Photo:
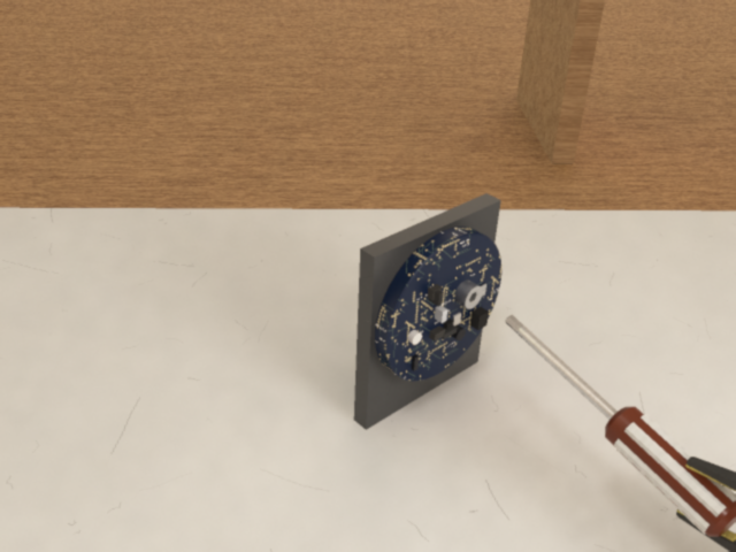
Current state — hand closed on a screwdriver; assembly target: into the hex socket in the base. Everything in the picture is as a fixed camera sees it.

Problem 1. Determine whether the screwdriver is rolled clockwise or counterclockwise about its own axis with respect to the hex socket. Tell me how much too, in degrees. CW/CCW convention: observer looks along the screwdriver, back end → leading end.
Can't tell exactly from this view: probably between 7 deg clockwise and 41 deg counterclockwise. I'd look again from closer, or from another side.
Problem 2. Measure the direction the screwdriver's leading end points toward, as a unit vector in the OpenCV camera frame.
[-0.58, -0.60, 0.55]
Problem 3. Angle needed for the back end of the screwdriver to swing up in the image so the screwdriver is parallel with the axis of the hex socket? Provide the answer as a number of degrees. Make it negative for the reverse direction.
11
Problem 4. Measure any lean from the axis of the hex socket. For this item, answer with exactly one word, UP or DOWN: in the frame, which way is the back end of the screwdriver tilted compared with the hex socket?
DOWN
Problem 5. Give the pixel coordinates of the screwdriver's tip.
(508, 318)
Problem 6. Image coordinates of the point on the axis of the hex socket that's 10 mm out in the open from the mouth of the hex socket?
(486, 305)
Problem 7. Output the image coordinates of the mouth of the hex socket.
(473, 297)
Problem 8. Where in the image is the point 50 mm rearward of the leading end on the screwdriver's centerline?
(572, 377)
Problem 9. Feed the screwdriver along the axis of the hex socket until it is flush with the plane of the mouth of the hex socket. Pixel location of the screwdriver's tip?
(473, 297)
